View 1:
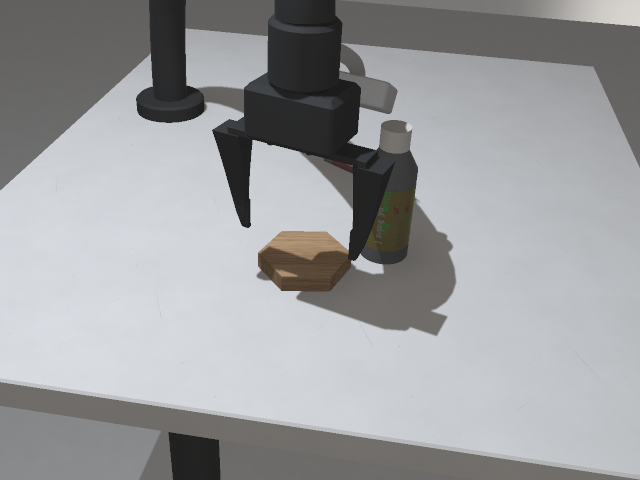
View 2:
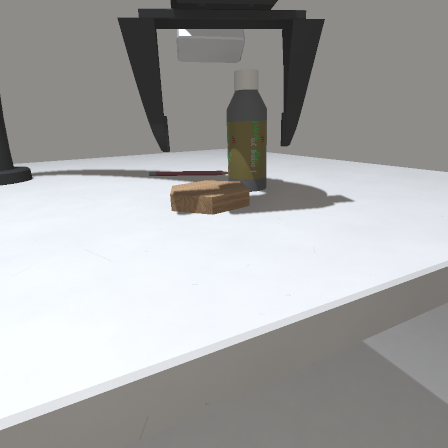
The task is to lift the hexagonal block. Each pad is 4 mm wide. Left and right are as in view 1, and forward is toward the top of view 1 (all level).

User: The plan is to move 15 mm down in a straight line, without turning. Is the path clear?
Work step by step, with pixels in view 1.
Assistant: Path of the gripper's tip: (297, 242) to (297, 257)
Height above the table: 57 mm to 42 mm
After 10 mm, the body of the gripper hits the bottle at (385, 123).
Answer: No
